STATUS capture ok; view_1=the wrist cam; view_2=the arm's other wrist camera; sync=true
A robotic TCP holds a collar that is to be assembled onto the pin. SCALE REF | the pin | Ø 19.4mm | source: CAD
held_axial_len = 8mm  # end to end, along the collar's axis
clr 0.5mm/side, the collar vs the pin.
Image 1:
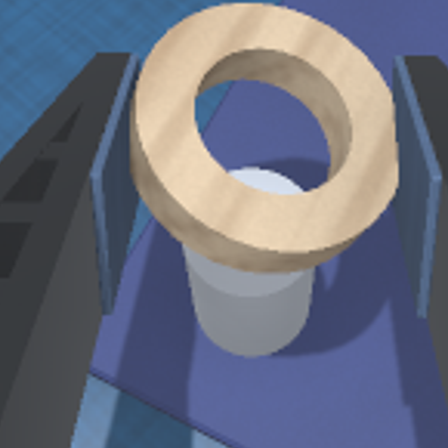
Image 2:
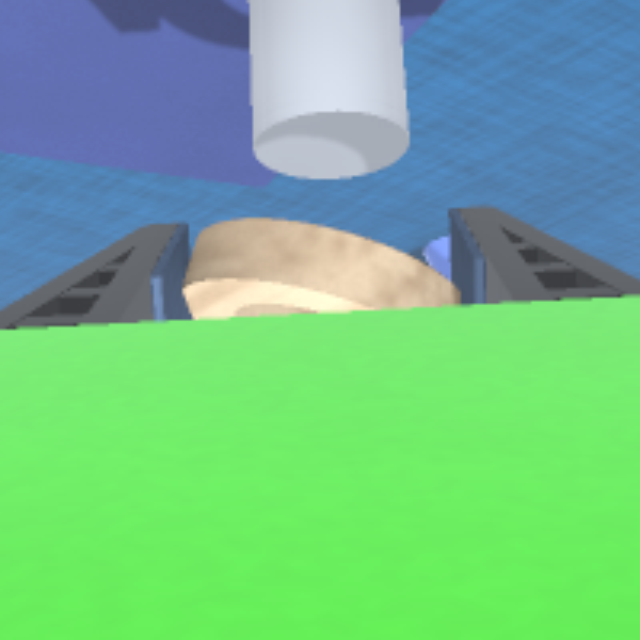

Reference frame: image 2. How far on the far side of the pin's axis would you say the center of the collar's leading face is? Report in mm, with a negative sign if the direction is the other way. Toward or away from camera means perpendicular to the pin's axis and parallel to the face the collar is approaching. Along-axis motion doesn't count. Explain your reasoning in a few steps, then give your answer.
Image 2: leading end at (330, 277), pin at (331, 146)
Image 1: leading end at (256, 146), pin at (250, 230)
Let g be the gap along the axis, d the offset away from image 2's camera, and s the offset to the right in image 2
s ≈ -0.9 mm
In image 2 it looks 16.1 mm out along the axis: 0.9 g + 0.43 d = 16.1
In image 1 it looks 10.6 mm out along the axis: 0.39 g + 0.92 d + 0.04 s = 10.6
Solving: g = 15.5 mm, d = 5.0 mm
So: 5.0
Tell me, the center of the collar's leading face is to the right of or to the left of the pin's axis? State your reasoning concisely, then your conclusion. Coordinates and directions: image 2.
Leading end at (330, 277), pin at (331, 146)
Gap along the axis ≈ 15.4 mm
Pushed straight on, it lands at (325, 164)
Its miss has a component of 7.2 px to the left
Scale that way ≈ 7.94 px/mm
Offset = 7.2 / 7.94 = 0.9 mm
So: left
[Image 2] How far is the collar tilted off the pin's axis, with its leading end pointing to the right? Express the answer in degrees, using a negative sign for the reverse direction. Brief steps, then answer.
Leading end at (330, 277)
10 mm back along its center line: (310, 353)
If it were straight, that would be at (334, 355)
The difference has a component of 24.2 px to the left
At about 8.25 px/mm, that's 24.2 / 8.25 = 2.9 mm
Its back end leans asin(2.9 / 10) = 17° that way, so its leading end points to the right
So: 17
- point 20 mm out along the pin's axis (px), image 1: (248, 166)
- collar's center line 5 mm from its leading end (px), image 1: (268, 128)
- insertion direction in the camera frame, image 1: [0.00, 0.53, 0.85]
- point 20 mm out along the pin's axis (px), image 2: (339, 298)
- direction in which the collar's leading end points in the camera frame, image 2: [0.25, -0.91, 0.33]
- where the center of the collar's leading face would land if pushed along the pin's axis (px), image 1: (257, 197)
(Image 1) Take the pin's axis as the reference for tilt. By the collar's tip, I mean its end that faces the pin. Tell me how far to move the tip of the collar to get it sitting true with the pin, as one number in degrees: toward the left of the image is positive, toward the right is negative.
-17°
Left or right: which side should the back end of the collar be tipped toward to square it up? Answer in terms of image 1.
Left
